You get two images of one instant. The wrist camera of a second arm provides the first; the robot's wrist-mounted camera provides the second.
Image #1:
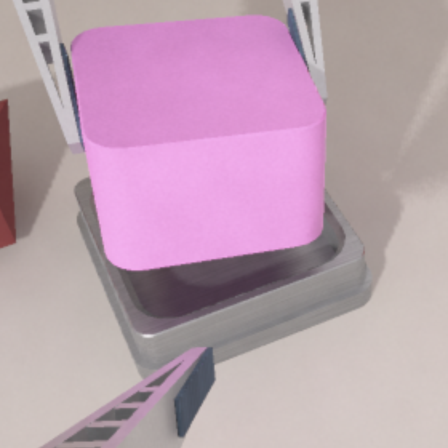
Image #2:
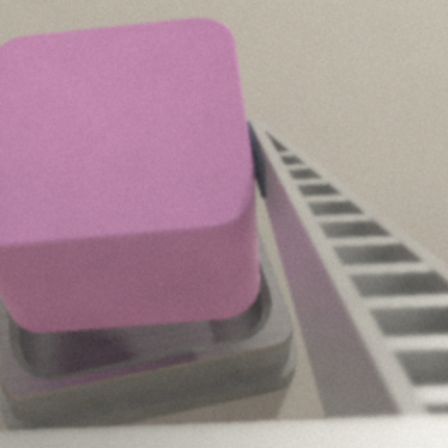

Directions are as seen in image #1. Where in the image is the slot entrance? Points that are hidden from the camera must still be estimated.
(215, 217)
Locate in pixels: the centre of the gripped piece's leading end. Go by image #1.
(204, 192)
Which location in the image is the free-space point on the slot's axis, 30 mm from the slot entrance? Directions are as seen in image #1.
(200, 135)
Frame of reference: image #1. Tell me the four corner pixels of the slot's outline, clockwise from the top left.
(89, 186), (269, 131), (349, 249), (149, 322)
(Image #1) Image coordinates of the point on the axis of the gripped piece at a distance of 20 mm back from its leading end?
(199, 131)
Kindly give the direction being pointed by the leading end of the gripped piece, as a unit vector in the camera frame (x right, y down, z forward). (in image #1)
[-0.08, 0.72, 0.69]
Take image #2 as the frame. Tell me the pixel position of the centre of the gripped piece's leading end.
(132, 215)
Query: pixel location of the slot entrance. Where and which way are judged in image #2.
(128, 246)
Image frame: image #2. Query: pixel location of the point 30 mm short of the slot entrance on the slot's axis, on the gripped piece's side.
(119, 169)
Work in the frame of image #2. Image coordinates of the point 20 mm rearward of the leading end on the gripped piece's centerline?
(119, 166)
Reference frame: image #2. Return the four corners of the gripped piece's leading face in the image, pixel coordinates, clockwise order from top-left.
(27, 135), (238, 114), (264, 316), (5, 336)
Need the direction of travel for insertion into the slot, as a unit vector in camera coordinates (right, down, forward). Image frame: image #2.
[0.04, 0.73, 0.68]
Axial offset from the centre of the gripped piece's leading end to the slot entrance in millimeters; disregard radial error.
11.3 mm
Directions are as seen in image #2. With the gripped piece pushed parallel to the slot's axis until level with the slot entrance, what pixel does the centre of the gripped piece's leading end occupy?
(135, 242)
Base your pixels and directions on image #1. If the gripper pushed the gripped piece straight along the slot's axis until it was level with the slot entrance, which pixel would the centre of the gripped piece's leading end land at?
(210, 220)
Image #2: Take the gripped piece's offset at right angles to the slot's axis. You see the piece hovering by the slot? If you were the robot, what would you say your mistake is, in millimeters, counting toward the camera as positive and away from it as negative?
-0.9 mm
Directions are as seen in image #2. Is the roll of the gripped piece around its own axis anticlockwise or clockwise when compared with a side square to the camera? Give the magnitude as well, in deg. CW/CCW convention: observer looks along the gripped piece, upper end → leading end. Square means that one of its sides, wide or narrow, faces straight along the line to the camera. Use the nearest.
12.0 deg clockwise
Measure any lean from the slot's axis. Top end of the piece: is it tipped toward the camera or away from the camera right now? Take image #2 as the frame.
toward
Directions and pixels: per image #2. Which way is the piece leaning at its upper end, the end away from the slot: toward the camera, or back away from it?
Toward the camera
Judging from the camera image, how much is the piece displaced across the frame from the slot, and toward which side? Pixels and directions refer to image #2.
1.9 mm toward the right
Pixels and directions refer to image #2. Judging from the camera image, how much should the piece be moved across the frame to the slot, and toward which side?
1.9 mm toward the left
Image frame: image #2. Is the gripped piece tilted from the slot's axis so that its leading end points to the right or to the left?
right
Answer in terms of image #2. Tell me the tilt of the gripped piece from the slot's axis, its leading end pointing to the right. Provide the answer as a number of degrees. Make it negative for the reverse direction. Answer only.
+5.0
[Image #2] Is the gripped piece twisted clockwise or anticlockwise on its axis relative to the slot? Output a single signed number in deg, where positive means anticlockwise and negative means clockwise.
-10.1
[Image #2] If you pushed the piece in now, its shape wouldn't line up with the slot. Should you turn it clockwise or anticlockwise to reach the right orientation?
Turn it anticlockwise.
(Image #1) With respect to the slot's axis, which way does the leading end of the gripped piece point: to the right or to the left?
left
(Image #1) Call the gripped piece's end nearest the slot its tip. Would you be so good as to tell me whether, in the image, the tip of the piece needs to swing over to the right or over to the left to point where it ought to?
It needs to swing 4.4° over to the right.
